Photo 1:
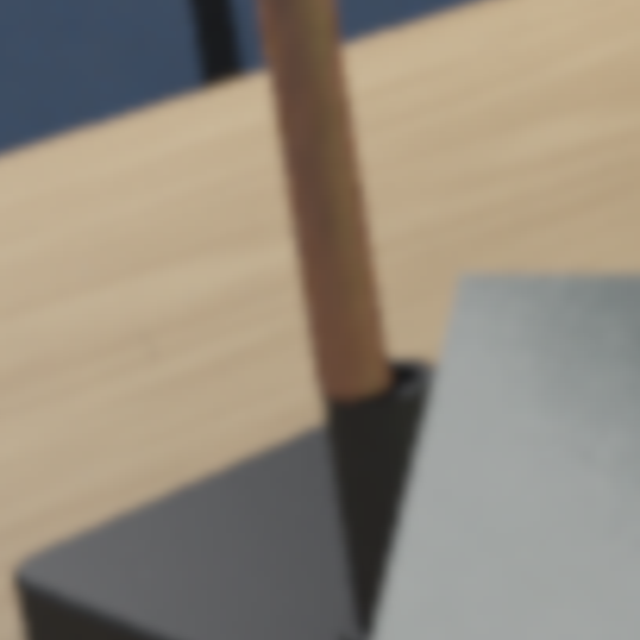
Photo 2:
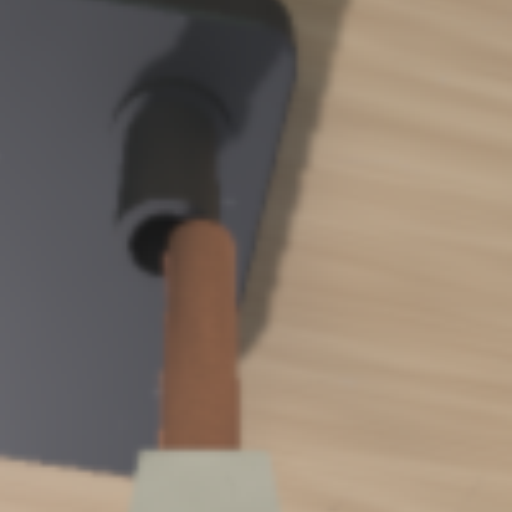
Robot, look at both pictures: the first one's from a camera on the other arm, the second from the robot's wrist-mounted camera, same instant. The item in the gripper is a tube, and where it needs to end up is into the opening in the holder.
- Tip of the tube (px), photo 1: (354, 384)
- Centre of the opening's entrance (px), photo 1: (379, 379)
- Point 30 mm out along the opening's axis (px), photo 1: (339, 115)
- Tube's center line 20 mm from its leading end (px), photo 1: (327, 207)
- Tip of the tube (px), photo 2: (201, 249)
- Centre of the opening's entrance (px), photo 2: (166, 245)
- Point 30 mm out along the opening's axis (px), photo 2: (159, 392)
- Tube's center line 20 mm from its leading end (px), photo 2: (200, 342)
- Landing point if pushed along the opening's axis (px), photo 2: (201, 244)
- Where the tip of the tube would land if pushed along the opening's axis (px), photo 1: (355, 394)
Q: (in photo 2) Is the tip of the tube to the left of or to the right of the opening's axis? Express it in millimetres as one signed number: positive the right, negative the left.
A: 4
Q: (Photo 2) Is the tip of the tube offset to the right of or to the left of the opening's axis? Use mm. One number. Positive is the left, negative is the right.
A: -4
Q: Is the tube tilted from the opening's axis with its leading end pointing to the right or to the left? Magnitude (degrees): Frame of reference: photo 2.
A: 0°
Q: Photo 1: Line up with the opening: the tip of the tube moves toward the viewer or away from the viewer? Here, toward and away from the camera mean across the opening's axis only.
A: Away
